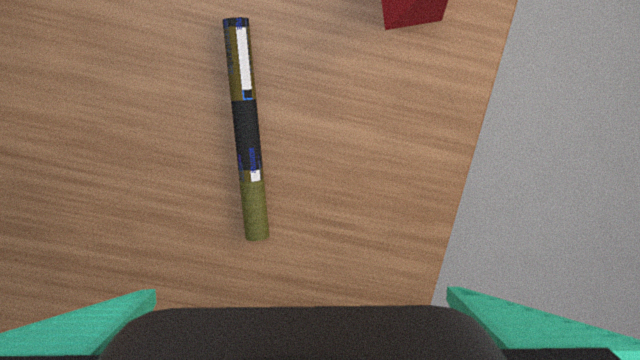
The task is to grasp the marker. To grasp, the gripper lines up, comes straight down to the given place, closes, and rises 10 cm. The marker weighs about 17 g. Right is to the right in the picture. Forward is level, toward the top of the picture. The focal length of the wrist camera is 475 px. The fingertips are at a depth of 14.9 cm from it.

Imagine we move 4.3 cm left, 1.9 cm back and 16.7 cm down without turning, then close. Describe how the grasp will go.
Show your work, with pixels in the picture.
Open fingertips: (168, 209) and (306, 209)
Their height above the table: 0.8 cm
Way in: clear.
The fingers overlap it by 0.8 cm from their tips.
Width at the pads: 1.5 cm
Once gripped, the pads press on it head-on.
Weight: about 17 g
Center of mass: (247, 133), 5.0 cm horizontally from the middle of where it's gripped
The pads can hold that.
Answer: It's held firmly, and lifts cleanly.

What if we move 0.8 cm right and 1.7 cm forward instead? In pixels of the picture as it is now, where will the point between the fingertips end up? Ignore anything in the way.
(327, 244)

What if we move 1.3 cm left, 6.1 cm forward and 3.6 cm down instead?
(264, 92)

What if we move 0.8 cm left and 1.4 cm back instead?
(277, 335)

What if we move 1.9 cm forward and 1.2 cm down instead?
(302, 226)

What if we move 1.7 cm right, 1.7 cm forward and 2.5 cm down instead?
(350, 218)

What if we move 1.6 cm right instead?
(354, 293)

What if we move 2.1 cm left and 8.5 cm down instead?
(259, 217)

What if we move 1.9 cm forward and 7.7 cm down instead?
(302, 181)
